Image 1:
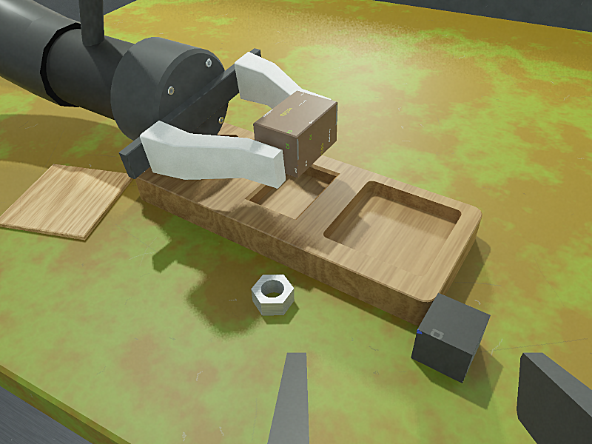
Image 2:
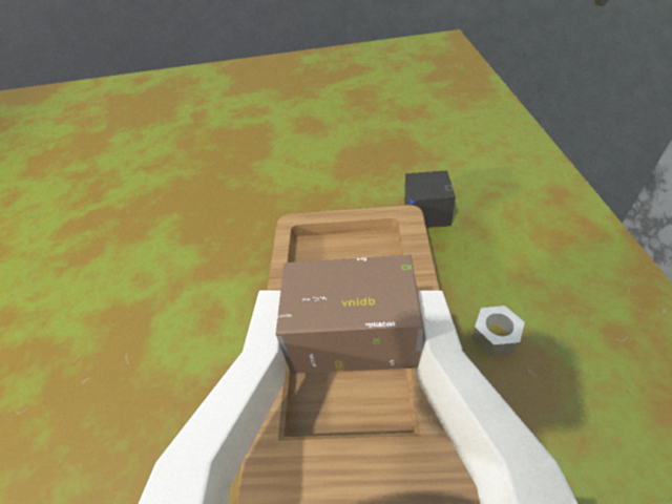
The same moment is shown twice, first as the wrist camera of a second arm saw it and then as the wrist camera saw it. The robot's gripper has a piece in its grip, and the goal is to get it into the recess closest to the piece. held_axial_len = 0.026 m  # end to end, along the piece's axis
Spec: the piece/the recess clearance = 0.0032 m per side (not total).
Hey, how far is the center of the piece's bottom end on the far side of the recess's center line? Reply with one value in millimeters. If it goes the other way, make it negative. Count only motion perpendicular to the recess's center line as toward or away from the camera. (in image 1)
-7
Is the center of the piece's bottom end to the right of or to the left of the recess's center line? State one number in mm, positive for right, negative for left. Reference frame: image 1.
3
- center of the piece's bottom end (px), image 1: (297, 152)
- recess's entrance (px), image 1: (293, 185)
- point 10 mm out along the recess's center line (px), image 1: (293, 172)
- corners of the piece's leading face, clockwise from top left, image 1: (258, 163), (297, 130), (335, 142), (297, 178)
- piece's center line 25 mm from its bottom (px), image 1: (296, 113)
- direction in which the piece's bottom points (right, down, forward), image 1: [0.02, 0.75, 0.67]
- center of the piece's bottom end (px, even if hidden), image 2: (353, 335)
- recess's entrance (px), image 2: (347, 389)
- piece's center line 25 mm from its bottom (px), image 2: (347, 292)
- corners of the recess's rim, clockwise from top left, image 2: (290, 353), (404, 348), (414, 431), (282, 435)
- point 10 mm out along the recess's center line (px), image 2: (345, 377)
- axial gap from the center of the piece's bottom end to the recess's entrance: 29 mm
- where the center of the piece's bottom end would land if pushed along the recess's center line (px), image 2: (357, 373)
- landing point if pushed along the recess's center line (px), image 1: (298, 192)
